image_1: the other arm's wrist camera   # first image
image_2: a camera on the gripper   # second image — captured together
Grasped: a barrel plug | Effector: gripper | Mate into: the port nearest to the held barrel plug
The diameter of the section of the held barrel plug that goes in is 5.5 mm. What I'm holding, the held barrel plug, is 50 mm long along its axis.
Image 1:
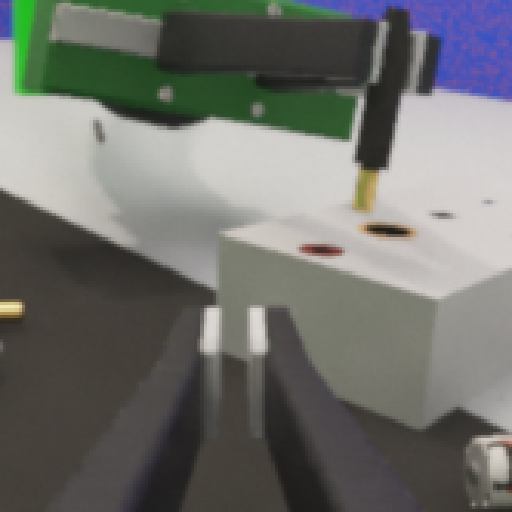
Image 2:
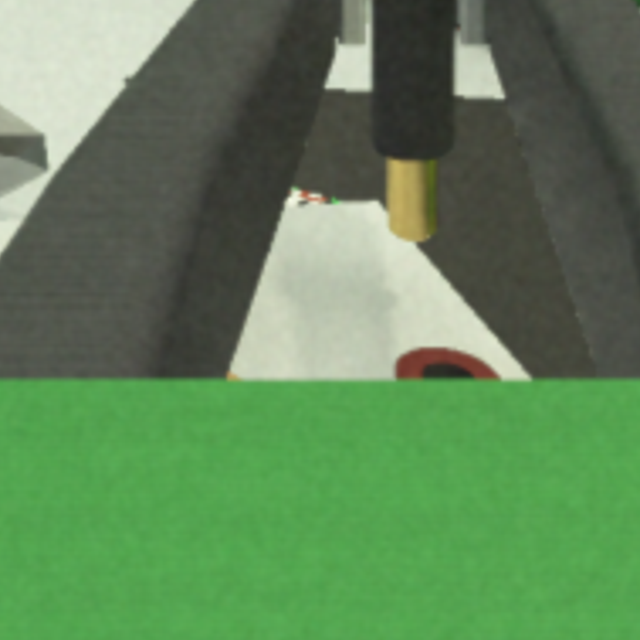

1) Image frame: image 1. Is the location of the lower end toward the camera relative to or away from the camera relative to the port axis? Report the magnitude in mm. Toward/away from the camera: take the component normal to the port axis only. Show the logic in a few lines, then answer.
Image 1: lower end at (361, 211), port at (321, 250)
Image 2: lower end at (413, 232), port at (448, 377)
Let g be the gap along the axis, d the offset away from image 1's camera, and s the offset to the right in image 1
s ≈ 9.1 mm
In image 1 it looks 10.1 mm out along the axis: 0.96 g + 0.28 d - 0.01 s = 10.1
In image 2 it looks 13.9 mm out along the axis: 0.86 g - 0.47 d + 0.19 s = 13.9
Solving: g = 11.8 mm, d = -4.2 mm
Answer: toward, 4.2 mm

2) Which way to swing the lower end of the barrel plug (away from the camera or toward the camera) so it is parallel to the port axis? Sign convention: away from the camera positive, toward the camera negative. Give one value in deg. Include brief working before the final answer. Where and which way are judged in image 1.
If it were straight, the barrel plug would be seen about 76° from end-on
It's seen about 86° from end-on
Its top leans 86 - 76 = 10° away from the camera, so its lower end points toward the camera
Answer: 10

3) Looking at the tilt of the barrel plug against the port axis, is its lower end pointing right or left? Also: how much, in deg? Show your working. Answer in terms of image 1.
Lower end at (361, 211)
30 mm back along its center line: (384, 89)
If it were straight, that would be at (371, 88)
The difference has a component of 13.2 px right
At about 4.21 px/mm, that's 13.2 / 4.21 = 3.1 mm
Its top leans asin(3.1 / 30) = 6° that way, so its lower end points left
Answer: left, 6°

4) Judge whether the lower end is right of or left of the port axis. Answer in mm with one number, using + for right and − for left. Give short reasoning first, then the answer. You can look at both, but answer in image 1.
Lower end at (361, 211), port at (321, 250)
Gap along the axis ≈ 11.8 mm
Pushed straight in, it lands at (357, 258)
Its miss has a component of 36.6 px right
Scale that way ≈ 4.02 px/mm
Offset = 36.6 / 4.02 = 9.1 mm
Answer: 9.1
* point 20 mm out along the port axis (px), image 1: (327, 172)
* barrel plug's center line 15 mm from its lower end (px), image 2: (413, 108)
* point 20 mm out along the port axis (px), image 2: (482, 205)
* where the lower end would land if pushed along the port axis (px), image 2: (395, 329)

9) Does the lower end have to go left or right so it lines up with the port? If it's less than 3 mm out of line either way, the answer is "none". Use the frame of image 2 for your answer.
right

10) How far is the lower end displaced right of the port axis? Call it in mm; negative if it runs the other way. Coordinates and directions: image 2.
-6.7
